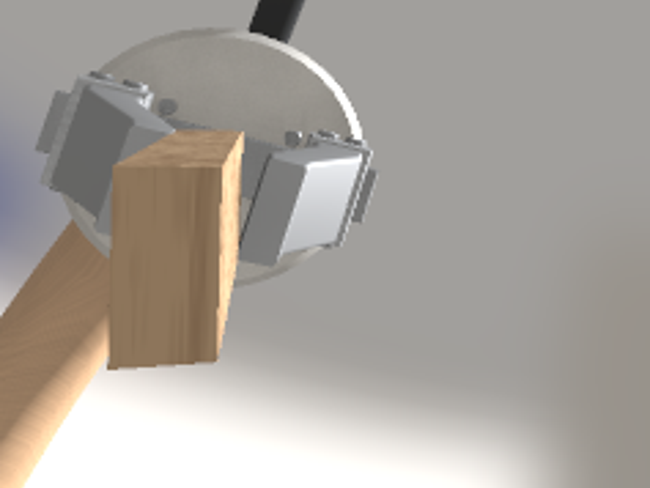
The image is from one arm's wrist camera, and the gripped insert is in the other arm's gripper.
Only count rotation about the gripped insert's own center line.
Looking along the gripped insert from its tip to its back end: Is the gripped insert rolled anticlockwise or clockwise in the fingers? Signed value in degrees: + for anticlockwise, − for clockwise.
14.9
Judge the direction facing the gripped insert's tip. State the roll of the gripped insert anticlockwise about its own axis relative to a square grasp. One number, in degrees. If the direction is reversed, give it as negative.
14.9
